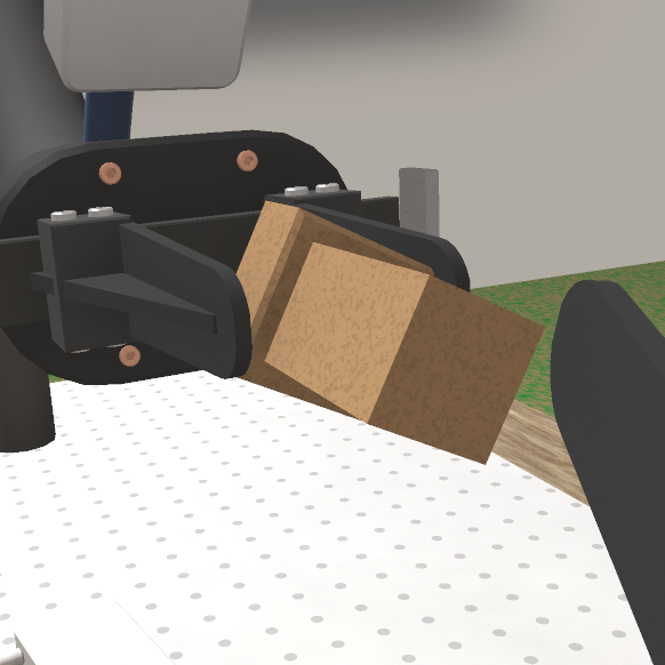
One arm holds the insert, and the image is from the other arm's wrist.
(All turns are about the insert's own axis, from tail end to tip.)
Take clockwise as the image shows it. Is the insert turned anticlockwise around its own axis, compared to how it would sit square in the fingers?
no

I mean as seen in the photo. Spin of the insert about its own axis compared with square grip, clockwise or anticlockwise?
clockwise
